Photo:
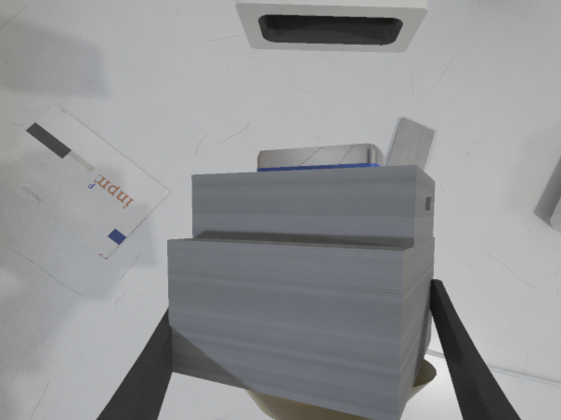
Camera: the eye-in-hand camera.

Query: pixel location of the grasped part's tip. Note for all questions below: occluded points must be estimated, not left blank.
[319, 150]
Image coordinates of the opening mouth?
[330, 30]
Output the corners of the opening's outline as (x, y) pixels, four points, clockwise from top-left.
[261, 16], [400, 20], [390, 43], [267, 40]
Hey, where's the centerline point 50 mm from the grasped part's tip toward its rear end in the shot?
[316, 352]
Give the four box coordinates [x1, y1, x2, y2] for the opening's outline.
[261, 16, 400, 43]
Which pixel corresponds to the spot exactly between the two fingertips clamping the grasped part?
[313, 286]
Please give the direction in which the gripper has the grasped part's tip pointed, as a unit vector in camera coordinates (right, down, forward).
[0.01, -1.00, -0.08]
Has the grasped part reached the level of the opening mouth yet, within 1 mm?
no
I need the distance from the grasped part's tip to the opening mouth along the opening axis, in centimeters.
2.8 cm
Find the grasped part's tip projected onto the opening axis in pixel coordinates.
[328, 151]
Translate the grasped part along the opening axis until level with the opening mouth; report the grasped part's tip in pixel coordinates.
[320, 30]
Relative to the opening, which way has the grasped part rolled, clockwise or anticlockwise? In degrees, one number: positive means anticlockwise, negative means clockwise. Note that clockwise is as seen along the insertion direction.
24.5
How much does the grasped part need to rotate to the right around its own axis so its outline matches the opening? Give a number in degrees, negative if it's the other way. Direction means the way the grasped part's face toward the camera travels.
24.5
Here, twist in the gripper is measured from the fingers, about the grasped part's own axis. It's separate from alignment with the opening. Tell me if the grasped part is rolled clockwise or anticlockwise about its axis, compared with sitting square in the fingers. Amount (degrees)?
anticlockwise, 24.5 degrees
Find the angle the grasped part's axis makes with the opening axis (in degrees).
0.0 degrees
